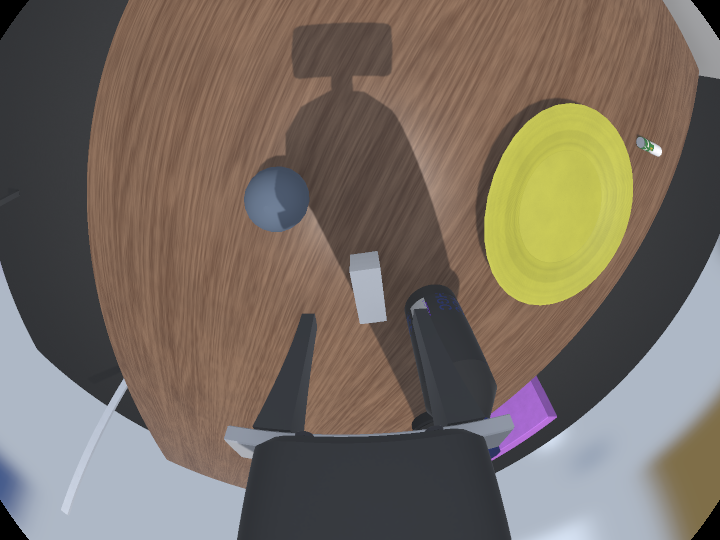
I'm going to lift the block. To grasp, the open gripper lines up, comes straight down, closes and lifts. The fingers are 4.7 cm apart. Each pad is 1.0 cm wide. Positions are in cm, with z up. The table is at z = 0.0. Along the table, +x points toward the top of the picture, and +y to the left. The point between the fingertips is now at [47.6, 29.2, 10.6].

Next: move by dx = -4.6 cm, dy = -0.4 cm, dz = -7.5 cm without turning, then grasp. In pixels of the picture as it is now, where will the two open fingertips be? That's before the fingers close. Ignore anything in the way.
[337, 302] and [395, 300]

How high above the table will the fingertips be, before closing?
3.1 cm

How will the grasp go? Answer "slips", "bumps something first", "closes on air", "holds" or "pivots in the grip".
closes on air
